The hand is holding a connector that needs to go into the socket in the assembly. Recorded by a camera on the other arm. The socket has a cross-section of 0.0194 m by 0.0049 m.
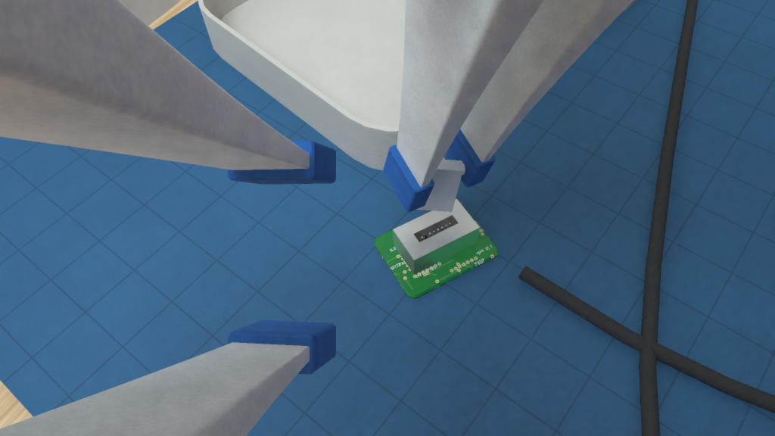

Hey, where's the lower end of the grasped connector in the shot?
(428, 206)
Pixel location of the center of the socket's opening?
(436, 228)
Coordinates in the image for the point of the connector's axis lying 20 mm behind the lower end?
(435, 175)
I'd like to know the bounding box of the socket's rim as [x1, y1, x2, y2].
[413, 214, 458, 242]
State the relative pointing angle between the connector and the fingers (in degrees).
10°
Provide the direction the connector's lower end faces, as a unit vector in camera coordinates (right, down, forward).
[-0.07, 0.57, 0.82]
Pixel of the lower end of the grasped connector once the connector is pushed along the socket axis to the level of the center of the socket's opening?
(428, 224)
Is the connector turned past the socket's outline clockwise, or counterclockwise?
clockwise
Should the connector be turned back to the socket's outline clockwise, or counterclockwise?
counterclockwise
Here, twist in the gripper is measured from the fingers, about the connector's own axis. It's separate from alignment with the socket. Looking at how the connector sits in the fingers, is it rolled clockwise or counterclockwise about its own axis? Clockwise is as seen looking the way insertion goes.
Clockwise
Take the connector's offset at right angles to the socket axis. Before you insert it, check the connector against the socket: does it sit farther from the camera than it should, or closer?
Farther
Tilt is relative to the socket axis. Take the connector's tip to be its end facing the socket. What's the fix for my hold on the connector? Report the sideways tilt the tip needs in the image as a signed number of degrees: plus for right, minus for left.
6°
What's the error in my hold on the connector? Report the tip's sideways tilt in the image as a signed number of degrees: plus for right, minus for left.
-6°
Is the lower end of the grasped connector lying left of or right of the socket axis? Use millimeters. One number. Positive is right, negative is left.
-3
